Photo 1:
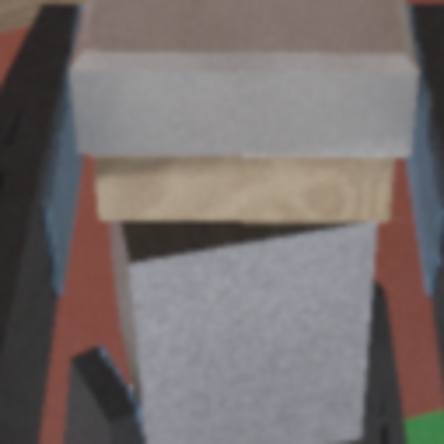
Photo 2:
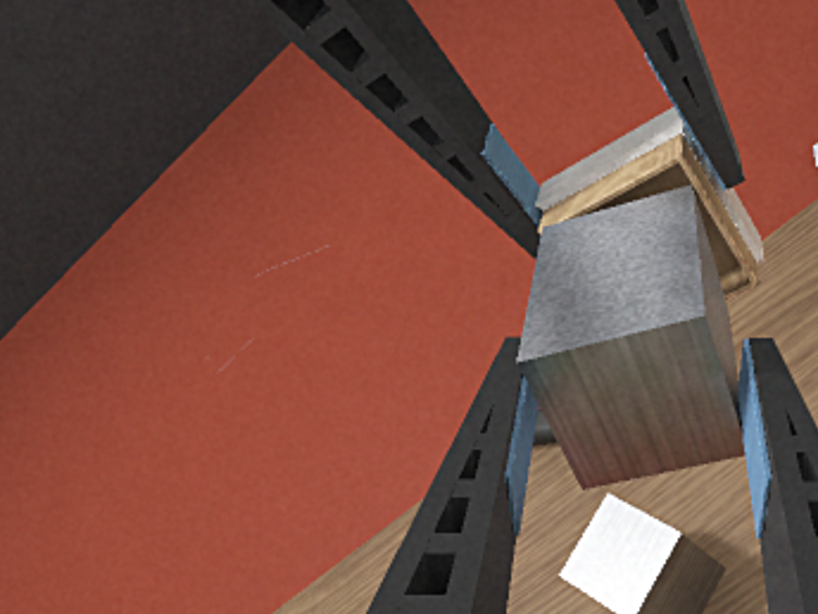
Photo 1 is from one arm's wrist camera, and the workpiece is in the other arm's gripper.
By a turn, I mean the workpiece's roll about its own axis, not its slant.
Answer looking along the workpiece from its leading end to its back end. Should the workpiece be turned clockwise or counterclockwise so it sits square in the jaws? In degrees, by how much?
17.5° counterclockwise

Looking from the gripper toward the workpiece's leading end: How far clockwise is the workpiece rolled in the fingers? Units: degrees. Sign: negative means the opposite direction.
-17.5

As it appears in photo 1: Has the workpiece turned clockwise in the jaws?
Yes
